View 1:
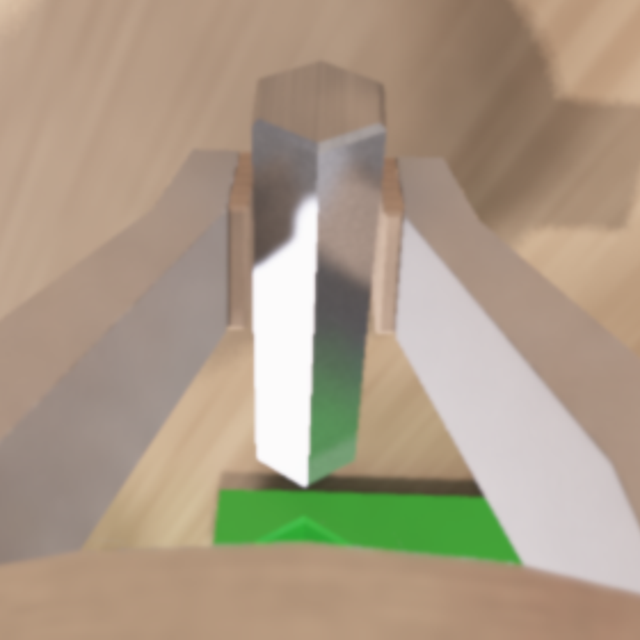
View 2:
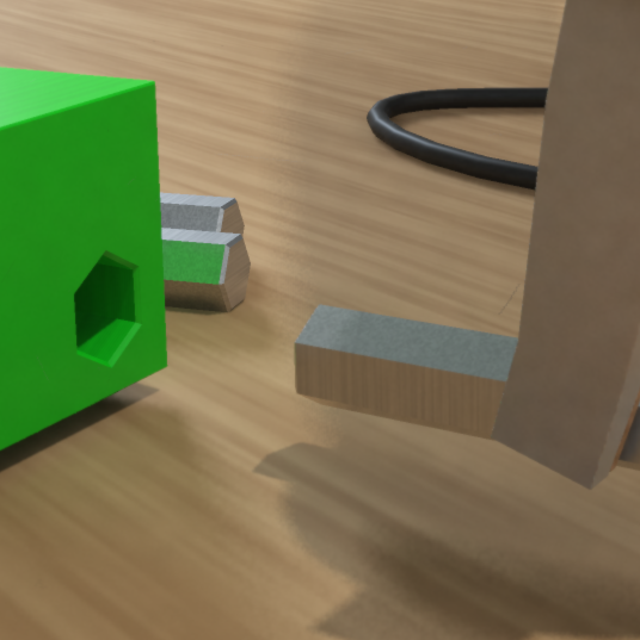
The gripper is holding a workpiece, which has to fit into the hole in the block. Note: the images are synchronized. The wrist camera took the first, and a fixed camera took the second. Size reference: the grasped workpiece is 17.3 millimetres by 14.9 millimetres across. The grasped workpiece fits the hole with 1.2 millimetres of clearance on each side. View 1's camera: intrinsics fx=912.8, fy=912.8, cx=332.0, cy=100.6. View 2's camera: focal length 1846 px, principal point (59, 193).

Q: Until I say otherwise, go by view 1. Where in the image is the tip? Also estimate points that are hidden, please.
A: (307, 436)
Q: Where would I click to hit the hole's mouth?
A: (302, 572)
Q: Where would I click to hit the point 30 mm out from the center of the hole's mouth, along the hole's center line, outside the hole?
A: (305, 485)
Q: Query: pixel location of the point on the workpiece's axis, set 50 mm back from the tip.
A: (316, 207)
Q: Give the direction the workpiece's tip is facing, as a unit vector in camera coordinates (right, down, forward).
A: [-0.04, 0.79, 0.61]
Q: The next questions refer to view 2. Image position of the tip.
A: (316, 354)
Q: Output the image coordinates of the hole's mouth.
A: (108, 309)
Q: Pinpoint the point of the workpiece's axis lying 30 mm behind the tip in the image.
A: (486, 386)
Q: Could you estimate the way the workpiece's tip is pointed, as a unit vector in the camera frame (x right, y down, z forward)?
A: [-0.78, -0.11, 0.62]
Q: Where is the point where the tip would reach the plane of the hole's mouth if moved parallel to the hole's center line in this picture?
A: (108, 314)
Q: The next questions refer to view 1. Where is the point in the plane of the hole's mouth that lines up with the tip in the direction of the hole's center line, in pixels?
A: (302, 567)
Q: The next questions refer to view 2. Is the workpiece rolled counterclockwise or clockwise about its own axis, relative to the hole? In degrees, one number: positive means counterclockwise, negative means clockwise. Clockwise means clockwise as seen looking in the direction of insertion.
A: 0
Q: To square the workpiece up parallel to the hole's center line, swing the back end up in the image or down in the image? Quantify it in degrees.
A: 0 degrees
